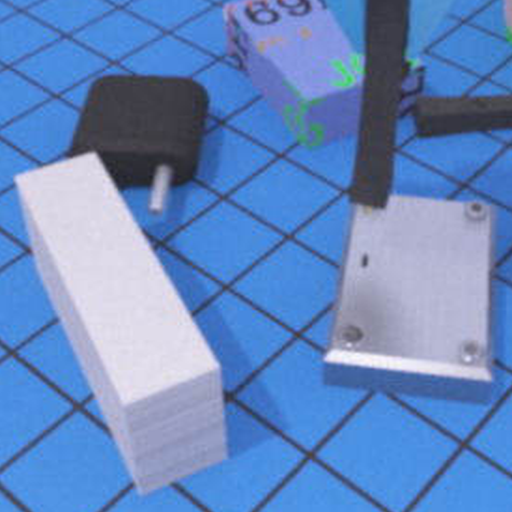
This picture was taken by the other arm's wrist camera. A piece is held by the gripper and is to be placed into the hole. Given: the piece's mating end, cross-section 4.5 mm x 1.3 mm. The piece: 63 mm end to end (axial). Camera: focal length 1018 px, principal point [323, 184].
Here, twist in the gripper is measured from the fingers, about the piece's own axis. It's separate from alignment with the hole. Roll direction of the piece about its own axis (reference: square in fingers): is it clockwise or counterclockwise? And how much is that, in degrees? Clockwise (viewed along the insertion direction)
Hard to tell from this view: somewhere between 15° clockwise and 20° counterclockwise. A closer look or another angle would help.

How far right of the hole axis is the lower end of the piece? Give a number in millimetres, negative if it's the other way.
0.2

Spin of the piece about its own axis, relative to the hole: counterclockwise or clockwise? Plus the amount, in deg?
Unclear from this view: somewhere between 12° clockwise and 22° counterclockwise. I'd look again from closer, or from another side.

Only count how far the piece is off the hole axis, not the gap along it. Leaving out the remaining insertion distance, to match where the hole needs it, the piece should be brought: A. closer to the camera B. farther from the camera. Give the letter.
A

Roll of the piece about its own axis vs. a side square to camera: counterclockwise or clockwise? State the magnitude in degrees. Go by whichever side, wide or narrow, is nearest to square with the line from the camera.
Unclear from this view: somewhere between 38° clockwise and 3° clockwise. I'd look again from closer, or from another side.

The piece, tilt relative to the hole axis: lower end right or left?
Left

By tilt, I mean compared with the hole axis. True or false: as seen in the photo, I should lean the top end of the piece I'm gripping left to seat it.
True
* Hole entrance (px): [365, 260]
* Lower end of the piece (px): [369, 209]
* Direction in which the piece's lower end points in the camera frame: [-0.05, 0.75, 0.66]
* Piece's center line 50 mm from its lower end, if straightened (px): [380, 36]
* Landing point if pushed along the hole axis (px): [366, 252]
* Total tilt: 2°
